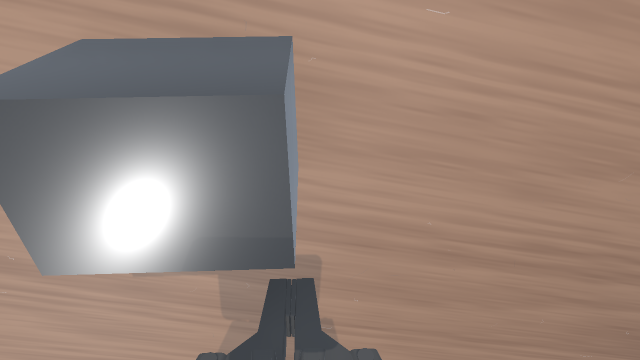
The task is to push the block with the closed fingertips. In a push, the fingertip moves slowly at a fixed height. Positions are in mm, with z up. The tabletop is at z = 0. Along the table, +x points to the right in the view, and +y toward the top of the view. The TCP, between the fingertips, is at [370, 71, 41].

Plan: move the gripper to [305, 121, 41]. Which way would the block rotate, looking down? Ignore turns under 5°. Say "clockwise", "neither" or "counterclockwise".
clockwise

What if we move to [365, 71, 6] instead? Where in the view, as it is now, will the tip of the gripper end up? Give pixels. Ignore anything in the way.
[284, 226]

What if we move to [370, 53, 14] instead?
[295, 268]

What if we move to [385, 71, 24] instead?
[331, 254]
